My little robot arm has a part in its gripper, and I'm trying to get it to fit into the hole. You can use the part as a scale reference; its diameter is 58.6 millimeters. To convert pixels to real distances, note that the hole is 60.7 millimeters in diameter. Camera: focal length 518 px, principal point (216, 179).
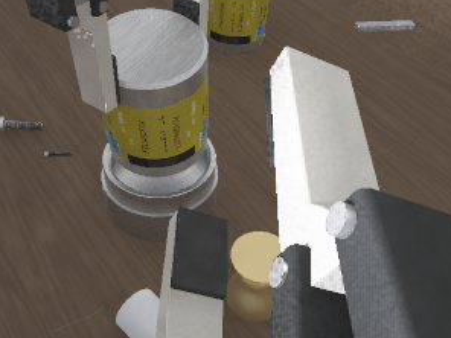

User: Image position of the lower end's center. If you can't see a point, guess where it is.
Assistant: (158, 139)
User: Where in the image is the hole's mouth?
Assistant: (159, 155)
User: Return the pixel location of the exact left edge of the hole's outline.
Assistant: (110, 157)
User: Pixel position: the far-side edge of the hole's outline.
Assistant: (158, 123)
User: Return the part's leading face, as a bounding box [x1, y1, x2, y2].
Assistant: [113, 106, 204, 176]
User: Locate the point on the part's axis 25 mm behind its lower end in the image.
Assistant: (155, 111)
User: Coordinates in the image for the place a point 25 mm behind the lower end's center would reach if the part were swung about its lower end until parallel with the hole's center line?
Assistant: (157, 106)
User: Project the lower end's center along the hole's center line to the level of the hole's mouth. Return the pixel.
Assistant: (159, 156)
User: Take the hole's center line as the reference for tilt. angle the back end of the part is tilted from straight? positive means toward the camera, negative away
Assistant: +8°
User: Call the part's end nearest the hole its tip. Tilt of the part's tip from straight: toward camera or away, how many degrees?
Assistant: Away, 8°
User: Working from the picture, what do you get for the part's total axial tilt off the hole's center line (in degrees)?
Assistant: 9
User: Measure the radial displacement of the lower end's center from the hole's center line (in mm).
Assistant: 1.5
